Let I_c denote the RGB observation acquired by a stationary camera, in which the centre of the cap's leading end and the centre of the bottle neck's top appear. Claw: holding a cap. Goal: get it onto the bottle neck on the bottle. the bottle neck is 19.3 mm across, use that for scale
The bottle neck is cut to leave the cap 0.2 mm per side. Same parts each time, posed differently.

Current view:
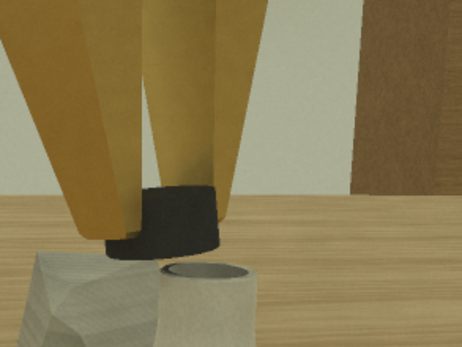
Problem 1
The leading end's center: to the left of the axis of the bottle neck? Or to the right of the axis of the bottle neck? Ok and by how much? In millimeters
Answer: 9.1 mm left
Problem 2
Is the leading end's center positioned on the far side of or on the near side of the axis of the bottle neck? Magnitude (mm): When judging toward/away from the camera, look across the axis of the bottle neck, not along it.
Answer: 1.0 mm to the far side
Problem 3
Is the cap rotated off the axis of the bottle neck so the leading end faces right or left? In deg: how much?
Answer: 8° right

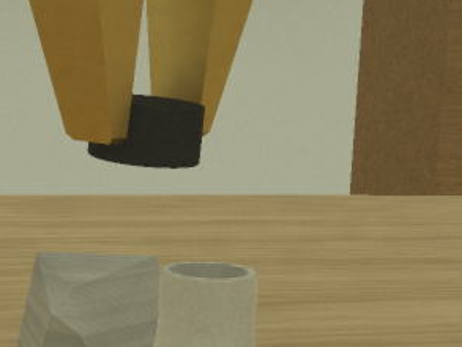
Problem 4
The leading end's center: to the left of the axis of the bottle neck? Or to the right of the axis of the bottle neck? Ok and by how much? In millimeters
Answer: 13.9 mm left
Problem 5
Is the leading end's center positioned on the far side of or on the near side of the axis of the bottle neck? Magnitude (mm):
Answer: 10.6 mm to the far side
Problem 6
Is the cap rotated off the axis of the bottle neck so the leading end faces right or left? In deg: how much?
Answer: 3° left
